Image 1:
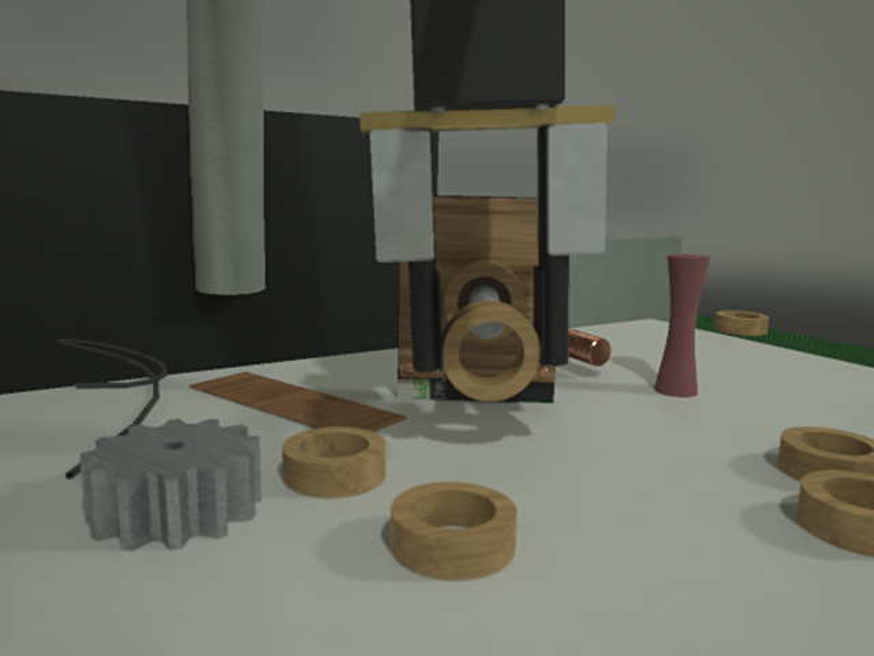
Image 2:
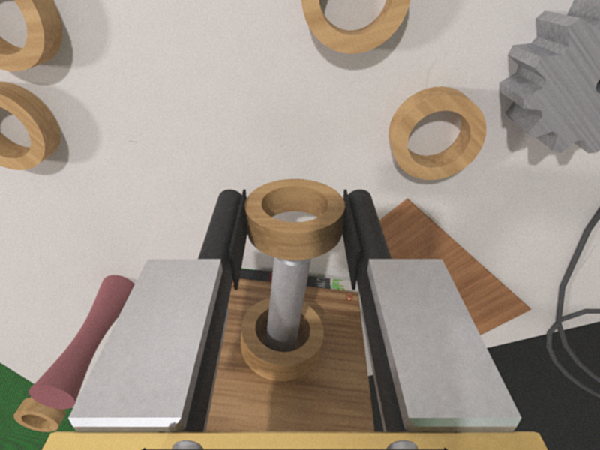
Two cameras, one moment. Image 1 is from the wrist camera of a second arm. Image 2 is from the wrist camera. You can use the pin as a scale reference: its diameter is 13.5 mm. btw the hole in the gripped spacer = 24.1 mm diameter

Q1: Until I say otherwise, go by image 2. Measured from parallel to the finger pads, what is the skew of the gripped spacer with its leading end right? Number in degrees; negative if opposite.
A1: 0
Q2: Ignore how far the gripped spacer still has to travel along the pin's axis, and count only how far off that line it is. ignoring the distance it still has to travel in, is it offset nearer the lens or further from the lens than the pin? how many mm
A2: further from the lens, 9 mm
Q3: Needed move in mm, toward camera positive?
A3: 9 mm
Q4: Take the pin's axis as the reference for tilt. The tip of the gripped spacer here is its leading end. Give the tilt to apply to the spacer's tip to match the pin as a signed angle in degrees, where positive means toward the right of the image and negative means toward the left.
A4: -6°
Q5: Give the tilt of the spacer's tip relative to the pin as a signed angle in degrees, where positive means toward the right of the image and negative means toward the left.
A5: +6°
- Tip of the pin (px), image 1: x=486, y=322
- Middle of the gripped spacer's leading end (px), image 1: x=487, y=346
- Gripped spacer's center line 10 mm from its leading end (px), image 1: x=490, y=353
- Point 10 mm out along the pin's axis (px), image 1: x=487, y=327
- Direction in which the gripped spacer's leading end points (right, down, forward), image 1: [-0.06, -0.20, 0.98]
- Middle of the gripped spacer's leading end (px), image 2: x=294, y=229
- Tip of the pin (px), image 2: x=293, y=251
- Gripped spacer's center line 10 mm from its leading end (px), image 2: x=294, y=207
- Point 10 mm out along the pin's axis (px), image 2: x=296, y=229
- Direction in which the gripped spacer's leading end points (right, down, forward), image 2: [0.00, 0.81, 0.58]
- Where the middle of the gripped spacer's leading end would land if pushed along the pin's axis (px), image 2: x=293, y=236
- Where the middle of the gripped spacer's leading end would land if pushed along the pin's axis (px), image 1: x=487, y=344
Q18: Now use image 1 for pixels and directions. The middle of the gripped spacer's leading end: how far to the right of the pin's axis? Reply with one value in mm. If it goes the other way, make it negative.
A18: 0
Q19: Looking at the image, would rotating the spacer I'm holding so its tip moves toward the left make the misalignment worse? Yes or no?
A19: Yes
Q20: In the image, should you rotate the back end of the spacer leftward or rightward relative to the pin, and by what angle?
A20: Leftward, 6°
